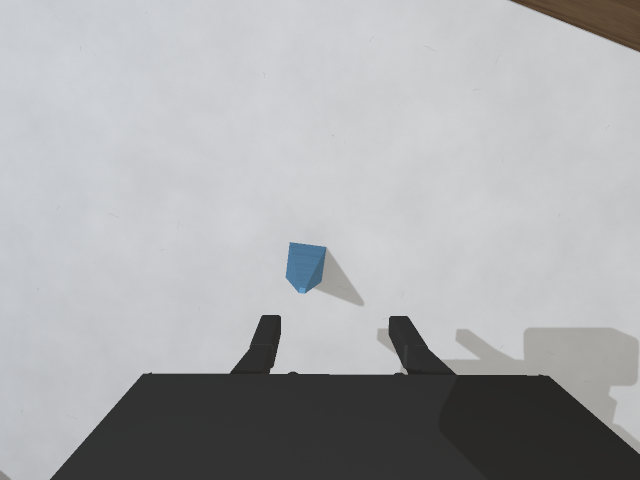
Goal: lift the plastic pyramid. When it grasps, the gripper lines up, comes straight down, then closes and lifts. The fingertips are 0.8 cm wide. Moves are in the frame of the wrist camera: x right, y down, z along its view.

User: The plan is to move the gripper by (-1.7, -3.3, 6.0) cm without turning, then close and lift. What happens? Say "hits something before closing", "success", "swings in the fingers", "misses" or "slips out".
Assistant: misses

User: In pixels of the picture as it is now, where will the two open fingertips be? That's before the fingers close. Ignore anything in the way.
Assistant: (266, 254) and (345, 255)
